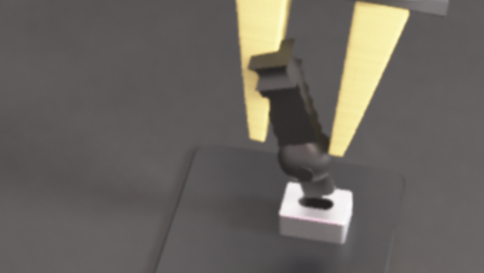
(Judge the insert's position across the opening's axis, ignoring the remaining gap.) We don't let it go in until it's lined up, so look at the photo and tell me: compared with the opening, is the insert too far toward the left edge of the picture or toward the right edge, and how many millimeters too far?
Toward the right edge, 1.2 mm
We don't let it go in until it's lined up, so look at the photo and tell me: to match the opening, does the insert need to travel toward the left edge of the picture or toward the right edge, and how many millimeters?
Toward the left edge, 1.2 mm
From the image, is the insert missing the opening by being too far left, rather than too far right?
No
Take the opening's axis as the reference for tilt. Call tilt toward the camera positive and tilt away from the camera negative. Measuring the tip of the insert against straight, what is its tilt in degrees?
+3°
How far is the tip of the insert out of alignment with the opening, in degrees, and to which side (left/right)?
16 degrees, right
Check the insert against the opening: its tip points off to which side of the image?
Right
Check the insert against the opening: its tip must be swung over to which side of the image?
Left
